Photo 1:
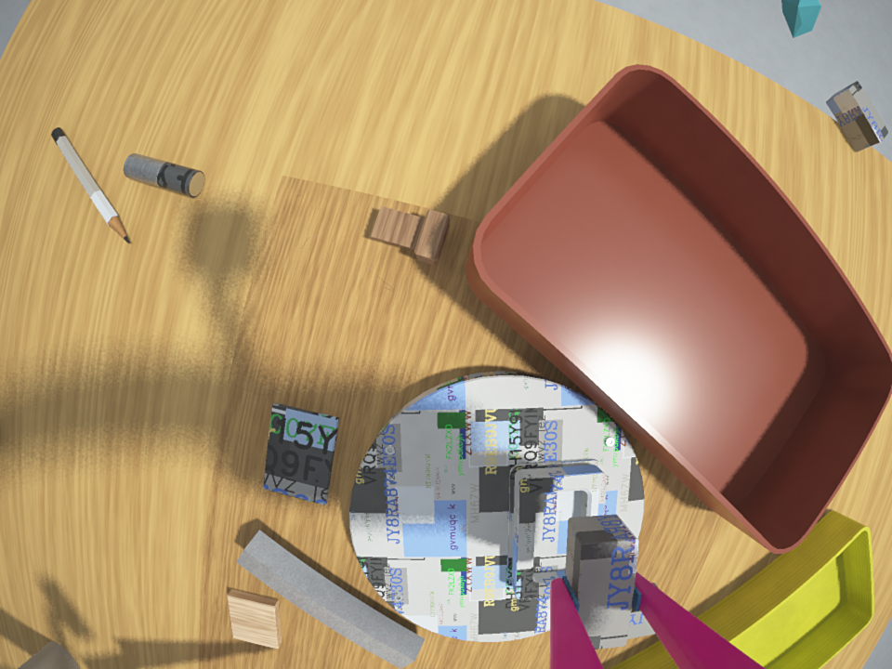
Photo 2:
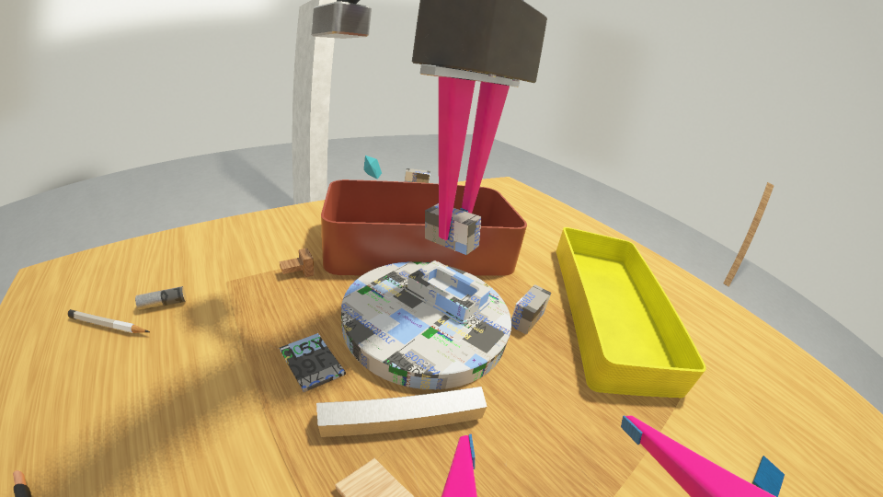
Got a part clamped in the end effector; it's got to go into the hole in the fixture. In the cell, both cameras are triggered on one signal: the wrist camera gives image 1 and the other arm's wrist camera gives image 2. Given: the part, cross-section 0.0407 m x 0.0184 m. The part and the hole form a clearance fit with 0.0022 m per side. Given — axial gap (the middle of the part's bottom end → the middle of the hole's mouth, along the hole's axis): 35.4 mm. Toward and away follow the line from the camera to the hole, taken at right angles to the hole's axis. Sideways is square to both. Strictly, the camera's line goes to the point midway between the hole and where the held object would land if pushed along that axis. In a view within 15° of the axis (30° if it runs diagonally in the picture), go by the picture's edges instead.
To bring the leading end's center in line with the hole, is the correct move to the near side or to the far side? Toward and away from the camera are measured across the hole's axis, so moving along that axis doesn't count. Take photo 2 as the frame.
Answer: Near side
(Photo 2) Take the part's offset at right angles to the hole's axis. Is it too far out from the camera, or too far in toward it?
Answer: Too far out from the camera, 5 mm.
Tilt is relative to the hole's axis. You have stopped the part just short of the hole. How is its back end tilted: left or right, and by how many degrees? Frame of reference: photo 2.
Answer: Left, 7°
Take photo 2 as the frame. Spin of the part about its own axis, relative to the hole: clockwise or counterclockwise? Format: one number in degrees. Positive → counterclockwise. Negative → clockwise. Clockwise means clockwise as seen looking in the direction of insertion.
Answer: 0
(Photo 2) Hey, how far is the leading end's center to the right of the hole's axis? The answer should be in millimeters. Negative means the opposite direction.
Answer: -4
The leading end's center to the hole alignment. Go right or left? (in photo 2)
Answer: Right
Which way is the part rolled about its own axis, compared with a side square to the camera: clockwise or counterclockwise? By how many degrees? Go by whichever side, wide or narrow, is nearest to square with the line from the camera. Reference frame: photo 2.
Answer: 35 degrees clockwise
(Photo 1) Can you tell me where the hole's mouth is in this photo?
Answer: (560, 540)
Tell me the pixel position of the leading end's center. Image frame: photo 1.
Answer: (589, 566)
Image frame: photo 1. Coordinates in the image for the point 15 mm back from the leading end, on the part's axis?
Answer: (598, 585)
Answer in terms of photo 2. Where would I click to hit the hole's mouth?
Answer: (449, 282)
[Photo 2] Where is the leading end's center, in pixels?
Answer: (451, 242)
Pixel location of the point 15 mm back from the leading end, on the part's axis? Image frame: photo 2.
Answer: (452, 225)
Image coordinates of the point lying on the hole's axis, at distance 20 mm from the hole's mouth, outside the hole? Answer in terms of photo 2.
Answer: (453, 262)
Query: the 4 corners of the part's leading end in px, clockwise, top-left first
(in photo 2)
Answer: (424, 238), (438, 230), (479, 245), (466, 255)
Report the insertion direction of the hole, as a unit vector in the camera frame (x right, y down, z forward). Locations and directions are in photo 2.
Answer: [-0.13, 0.86, 0.49]
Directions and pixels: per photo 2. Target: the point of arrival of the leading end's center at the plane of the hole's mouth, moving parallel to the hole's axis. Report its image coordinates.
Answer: (445, 278)
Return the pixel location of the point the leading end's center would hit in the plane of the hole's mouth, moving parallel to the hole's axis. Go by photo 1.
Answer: (566, 527)
